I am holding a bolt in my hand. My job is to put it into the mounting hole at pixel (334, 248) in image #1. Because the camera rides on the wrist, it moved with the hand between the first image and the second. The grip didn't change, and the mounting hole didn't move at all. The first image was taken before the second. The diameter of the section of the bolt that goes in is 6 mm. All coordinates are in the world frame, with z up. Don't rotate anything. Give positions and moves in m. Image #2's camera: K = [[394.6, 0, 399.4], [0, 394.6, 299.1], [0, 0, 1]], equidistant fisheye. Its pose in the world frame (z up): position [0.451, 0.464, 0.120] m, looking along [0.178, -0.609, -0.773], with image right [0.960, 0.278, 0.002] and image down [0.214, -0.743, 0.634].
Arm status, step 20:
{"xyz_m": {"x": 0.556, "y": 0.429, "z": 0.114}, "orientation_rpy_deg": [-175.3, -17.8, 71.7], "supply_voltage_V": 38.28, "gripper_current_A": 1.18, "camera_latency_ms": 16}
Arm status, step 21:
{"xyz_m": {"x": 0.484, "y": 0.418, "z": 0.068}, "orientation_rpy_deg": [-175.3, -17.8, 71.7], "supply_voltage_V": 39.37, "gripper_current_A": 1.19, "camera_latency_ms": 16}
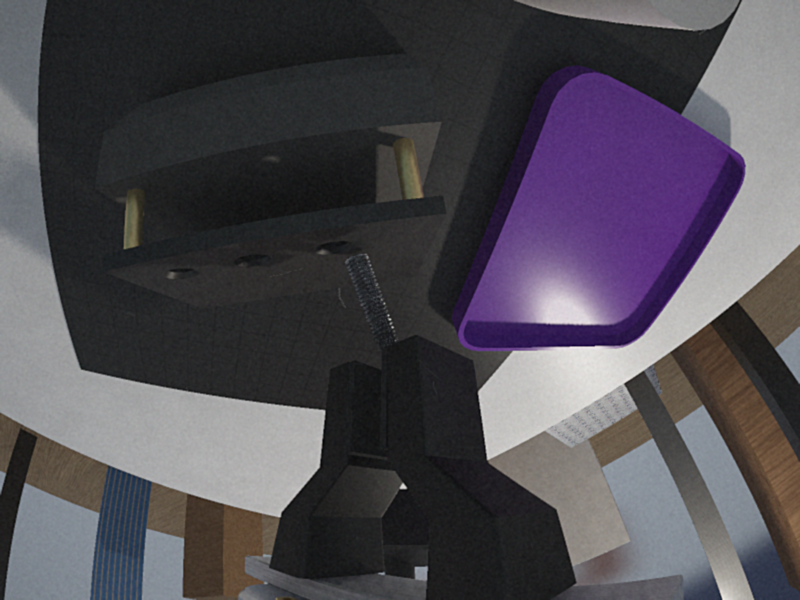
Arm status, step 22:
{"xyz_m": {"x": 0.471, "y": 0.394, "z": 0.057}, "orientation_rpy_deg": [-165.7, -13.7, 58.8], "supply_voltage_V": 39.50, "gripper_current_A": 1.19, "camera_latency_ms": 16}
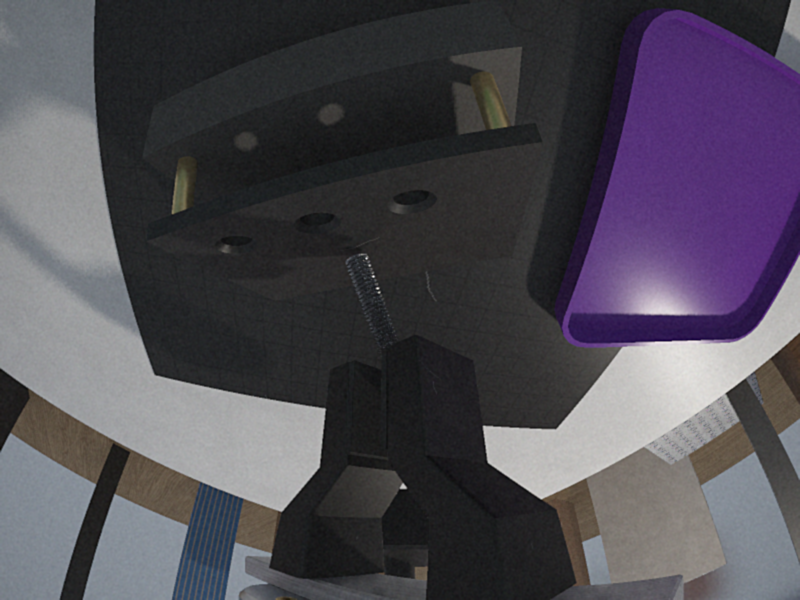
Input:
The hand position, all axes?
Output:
{"x": 0.471, "y": 0.394, "z": 0.057}
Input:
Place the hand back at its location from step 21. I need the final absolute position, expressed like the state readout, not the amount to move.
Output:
{"x": 0.484, "y": 0.418, "z": 0.068}
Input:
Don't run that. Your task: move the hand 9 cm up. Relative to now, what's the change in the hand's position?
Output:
{"x": 0.000, "y": 0.000, "z": 0.090}
